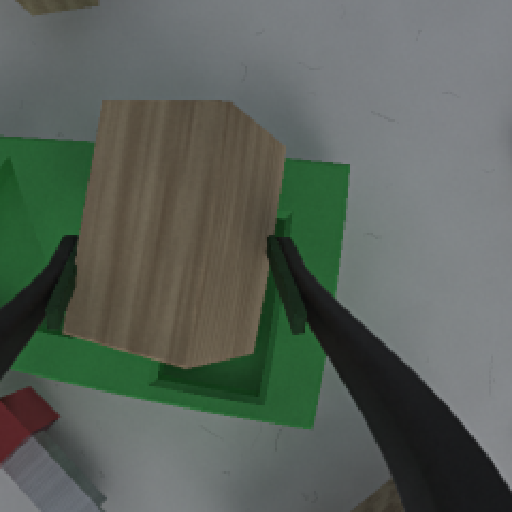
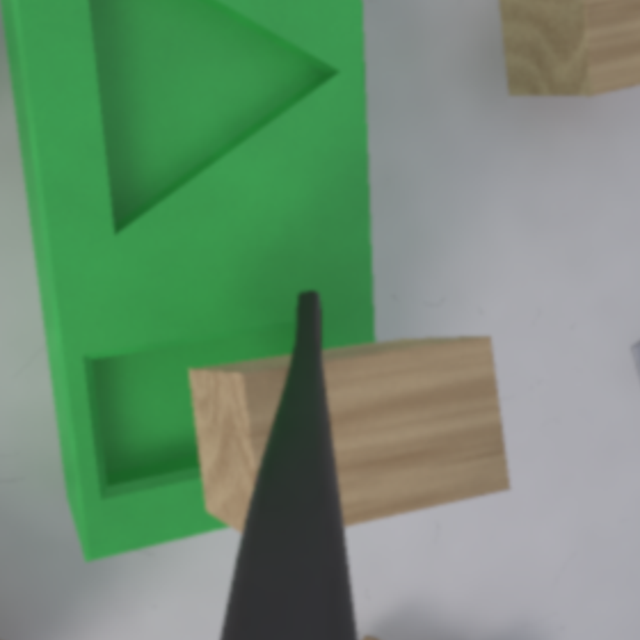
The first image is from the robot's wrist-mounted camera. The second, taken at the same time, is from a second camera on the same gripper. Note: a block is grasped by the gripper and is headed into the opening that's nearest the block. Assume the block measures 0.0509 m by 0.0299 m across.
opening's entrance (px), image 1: (220, 301)
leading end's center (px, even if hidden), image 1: (217, 242)
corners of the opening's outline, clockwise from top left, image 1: (180, 206), (285, 218), (258, 398), (155, 380)
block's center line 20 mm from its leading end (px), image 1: (182, 233)
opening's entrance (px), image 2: (212, 405)
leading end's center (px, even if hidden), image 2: (308, 420)
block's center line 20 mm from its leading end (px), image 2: (344, 427)
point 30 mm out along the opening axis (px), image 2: (252, 452)
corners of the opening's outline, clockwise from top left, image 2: (93, 361), (311, 325), (318, 444), (108, 490)
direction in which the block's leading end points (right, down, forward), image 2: [-0.37, 0.06, 0.93]
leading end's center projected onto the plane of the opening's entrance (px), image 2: (277, 391)
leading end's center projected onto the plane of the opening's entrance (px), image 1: (226, 245)

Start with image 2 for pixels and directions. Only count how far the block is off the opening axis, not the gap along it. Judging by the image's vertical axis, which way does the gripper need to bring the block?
Down

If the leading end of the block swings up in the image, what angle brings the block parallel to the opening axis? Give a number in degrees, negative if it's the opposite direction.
16

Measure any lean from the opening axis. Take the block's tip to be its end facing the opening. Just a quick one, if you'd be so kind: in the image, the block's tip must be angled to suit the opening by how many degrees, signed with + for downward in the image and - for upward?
-16°

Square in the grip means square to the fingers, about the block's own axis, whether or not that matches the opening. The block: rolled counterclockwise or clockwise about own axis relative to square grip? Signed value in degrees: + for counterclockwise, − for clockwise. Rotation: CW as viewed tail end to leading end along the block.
-10

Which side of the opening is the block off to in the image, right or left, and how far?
Right, 16.3 mm

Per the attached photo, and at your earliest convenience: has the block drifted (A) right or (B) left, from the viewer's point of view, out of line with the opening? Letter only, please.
A

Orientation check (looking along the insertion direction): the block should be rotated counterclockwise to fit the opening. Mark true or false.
True

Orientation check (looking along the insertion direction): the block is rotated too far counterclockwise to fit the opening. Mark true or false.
False

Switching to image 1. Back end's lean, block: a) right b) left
b

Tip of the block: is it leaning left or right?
Right.
